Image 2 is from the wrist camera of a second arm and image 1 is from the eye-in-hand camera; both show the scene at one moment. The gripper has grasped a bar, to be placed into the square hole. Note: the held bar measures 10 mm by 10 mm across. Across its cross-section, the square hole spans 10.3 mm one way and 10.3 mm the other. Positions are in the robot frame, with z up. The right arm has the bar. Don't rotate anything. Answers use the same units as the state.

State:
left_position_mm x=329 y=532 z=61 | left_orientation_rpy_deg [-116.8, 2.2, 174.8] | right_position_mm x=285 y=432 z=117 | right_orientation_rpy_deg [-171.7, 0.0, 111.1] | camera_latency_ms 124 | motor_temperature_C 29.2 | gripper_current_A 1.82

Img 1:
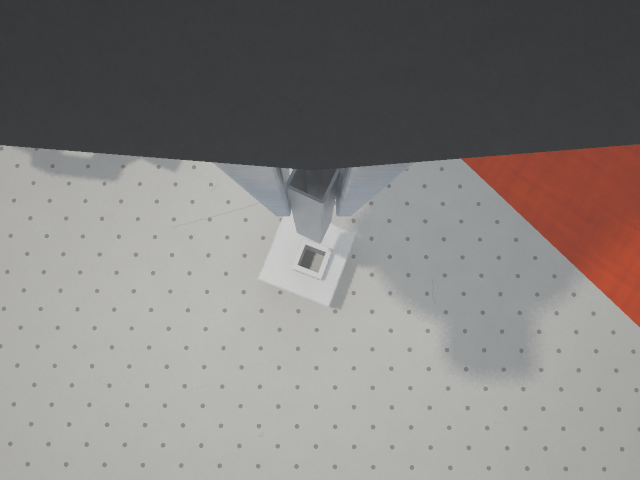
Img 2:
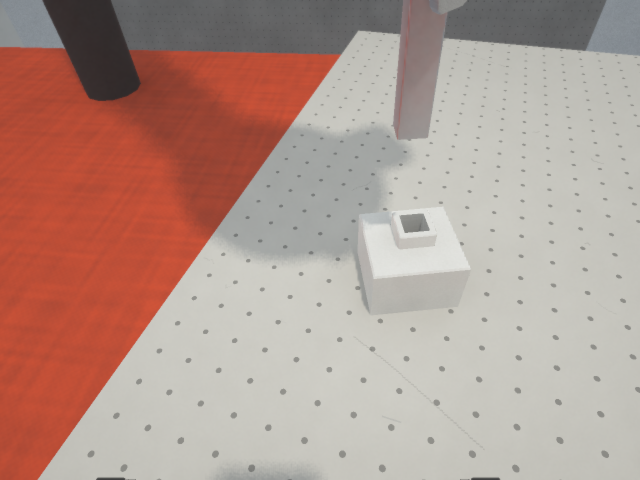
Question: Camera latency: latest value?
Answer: 124 ms
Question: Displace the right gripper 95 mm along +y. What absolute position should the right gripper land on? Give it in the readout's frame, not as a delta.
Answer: x=285 y=527 z=117
